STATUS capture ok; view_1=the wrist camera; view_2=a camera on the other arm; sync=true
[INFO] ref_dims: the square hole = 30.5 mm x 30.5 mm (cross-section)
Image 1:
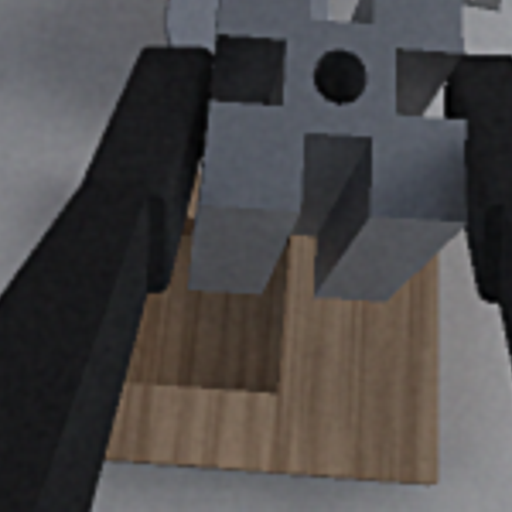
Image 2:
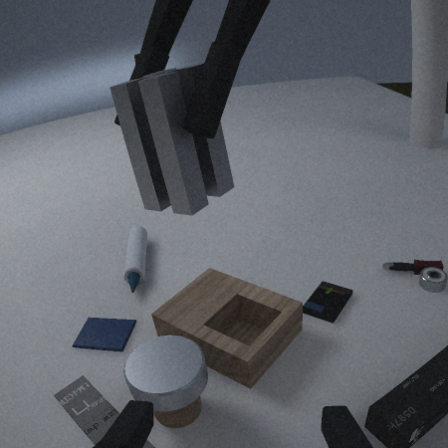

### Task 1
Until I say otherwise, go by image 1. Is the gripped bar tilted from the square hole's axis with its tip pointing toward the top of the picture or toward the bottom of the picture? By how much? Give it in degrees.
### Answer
0 degrees

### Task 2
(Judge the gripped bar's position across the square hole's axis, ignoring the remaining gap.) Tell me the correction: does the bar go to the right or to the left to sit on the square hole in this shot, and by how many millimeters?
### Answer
To the left, 18.0 millimeters

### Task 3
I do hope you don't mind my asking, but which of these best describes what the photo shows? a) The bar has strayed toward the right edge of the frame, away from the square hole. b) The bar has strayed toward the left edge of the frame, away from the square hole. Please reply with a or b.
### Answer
a

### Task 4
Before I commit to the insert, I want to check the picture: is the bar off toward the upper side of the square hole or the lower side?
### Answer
It's off toward the upper side in the picture.

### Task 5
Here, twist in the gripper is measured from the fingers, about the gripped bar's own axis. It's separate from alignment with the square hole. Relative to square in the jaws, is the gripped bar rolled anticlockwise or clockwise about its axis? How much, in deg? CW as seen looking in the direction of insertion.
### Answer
1 degree clockwise

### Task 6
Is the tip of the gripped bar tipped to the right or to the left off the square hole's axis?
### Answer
Left

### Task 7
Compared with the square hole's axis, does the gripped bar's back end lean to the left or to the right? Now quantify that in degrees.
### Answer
6 degrees right
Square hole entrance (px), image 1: (210, 300)
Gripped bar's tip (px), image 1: (293, 189)
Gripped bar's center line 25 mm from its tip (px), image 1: (310, 148)
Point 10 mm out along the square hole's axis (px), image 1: (206, 293)
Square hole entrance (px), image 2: (242, 318)
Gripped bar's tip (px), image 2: (189, 198)
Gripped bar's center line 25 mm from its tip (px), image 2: (176, 146)
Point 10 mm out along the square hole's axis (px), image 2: (241, 304)
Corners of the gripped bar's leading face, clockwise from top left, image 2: (145, 209), (187, 183), (234, 187), (192, 215)
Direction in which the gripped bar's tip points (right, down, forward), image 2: [0.19, 0.84, 0.52]
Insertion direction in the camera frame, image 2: [0.09, 0.81, 0.57]
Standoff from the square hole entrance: 70.8 mm
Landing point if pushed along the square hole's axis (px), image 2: (209, 314)
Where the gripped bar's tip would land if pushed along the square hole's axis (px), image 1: (298, 267)
